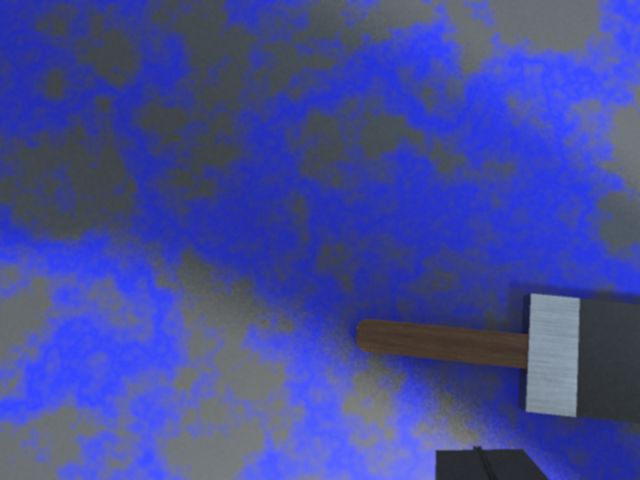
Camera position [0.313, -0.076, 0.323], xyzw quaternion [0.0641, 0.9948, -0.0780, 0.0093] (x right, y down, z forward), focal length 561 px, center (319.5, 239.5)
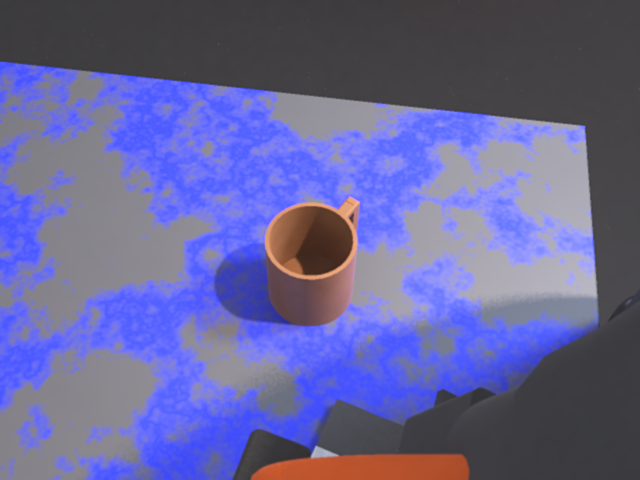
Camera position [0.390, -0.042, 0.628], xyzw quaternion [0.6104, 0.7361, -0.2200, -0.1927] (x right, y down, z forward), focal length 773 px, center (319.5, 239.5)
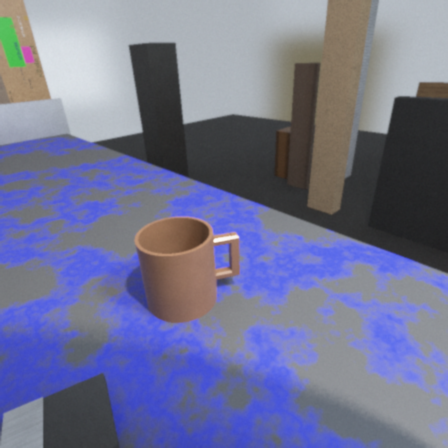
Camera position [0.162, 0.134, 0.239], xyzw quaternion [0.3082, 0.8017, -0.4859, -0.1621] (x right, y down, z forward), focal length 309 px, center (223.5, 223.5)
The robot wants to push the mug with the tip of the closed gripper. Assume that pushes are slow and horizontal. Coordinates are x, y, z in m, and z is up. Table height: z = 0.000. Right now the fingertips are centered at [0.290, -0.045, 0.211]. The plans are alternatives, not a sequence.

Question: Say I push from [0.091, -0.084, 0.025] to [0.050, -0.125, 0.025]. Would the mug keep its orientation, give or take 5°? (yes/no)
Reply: no

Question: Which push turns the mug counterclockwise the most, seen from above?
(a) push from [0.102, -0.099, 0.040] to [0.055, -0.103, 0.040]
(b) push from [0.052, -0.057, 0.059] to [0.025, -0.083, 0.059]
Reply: (b)

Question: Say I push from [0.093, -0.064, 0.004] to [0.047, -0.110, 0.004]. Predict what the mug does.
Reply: It slides, and turns clockwise by about 20° (seen from above).

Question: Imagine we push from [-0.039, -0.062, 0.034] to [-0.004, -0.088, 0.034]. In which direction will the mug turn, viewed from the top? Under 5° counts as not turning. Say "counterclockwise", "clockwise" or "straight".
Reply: straight

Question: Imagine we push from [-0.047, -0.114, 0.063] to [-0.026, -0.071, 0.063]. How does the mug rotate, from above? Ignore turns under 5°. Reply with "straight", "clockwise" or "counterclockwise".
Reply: clockwise

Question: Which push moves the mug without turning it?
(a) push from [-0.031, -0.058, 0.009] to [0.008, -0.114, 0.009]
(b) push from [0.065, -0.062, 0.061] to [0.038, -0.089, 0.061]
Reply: (b)
